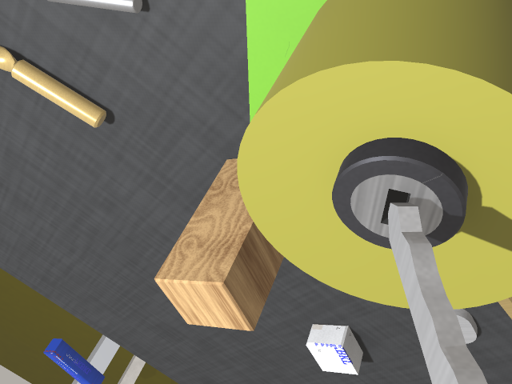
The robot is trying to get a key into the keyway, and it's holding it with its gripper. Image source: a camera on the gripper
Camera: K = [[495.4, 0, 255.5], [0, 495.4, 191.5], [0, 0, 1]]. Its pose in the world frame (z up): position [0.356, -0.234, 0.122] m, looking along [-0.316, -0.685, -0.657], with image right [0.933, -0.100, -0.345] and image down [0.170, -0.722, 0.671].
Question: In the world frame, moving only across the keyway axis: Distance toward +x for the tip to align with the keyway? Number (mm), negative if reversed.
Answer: -0.5

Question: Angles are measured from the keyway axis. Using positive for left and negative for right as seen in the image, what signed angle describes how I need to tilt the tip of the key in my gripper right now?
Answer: -20.3°

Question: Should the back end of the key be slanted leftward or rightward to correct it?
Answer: It should be slanted leftward.

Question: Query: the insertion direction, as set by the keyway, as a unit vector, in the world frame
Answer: [0.00, 0.00, -1.00]

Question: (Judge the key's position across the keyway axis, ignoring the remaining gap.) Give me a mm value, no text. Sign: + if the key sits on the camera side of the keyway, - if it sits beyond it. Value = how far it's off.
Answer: 1.0

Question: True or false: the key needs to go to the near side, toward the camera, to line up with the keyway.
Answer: False

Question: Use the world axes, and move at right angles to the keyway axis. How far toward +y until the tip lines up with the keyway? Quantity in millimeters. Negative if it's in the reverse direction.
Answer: -0.9

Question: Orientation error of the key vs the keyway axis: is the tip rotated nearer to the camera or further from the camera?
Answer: further

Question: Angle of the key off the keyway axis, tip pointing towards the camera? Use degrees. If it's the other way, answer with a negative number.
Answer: -6.4
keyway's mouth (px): x=395, y=208
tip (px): x=398, y=208
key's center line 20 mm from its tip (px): x=439, y=325
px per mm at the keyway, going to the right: 7.1
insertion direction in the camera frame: [0.35, -0.67, 0.66]
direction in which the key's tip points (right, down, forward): [0.00, -0.63, 0.78]
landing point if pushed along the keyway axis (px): x=399, y=204
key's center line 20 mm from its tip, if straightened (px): x=372, y=327
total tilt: 21.3 deg
